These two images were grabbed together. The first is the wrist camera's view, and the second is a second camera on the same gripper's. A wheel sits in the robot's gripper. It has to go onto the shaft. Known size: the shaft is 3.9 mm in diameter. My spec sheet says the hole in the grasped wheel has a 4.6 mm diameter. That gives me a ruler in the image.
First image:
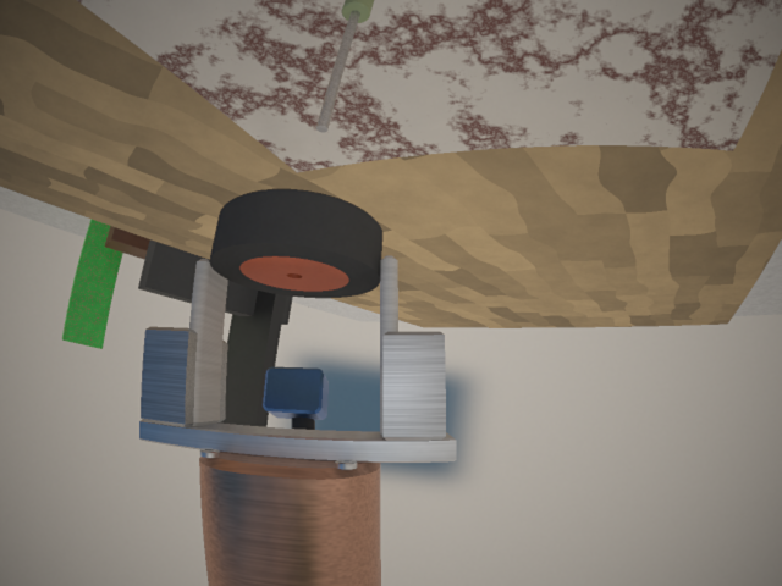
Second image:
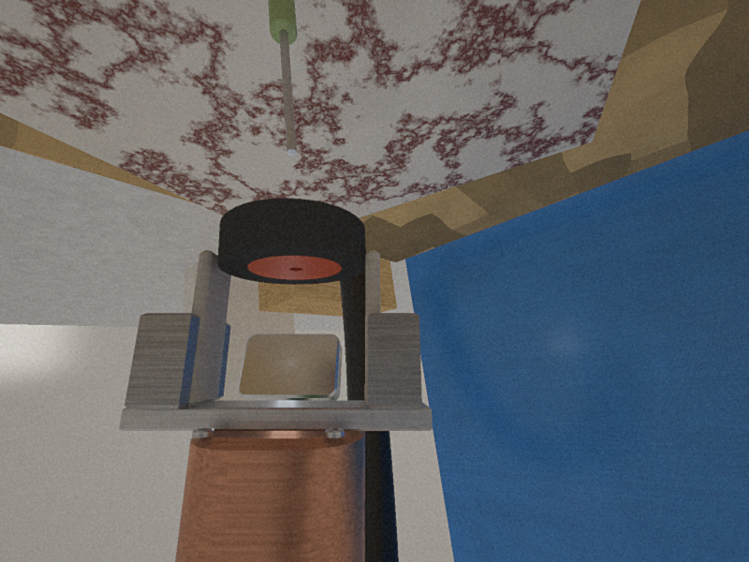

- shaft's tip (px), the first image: [322, 129]
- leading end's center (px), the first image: [300, 228]
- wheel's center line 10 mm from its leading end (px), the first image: [296, 260]
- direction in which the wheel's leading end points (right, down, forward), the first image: [0.05, -0.96, 0.27]
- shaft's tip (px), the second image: [291, 152]
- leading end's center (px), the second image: [296, 229]
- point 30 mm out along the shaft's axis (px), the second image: [296, 222]
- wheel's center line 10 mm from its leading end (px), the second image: [296, 256]
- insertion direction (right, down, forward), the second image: [-0.13, -0.95, 0.27]
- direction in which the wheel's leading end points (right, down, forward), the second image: [-0.05, -0.97, 0.22]
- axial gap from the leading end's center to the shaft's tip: 34.2 mm
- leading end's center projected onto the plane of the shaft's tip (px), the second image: [290, 147]
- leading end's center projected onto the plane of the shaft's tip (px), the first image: [322, 133]
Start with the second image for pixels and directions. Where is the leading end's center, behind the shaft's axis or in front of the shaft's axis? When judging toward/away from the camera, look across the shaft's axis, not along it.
in front
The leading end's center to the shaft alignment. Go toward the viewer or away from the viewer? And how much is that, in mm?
2.7 mm away
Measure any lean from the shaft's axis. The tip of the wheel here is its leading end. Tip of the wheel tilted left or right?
Right
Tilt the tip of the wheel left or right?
Left
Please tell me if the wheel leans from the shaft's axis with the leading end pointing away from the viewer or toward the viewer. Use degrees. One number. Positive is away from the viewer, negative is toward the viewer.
-4
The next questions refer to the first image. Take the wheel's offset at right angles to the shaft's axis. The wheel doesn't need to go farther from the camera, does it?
No, it doesn't.
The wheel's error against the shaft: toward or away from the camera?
Away
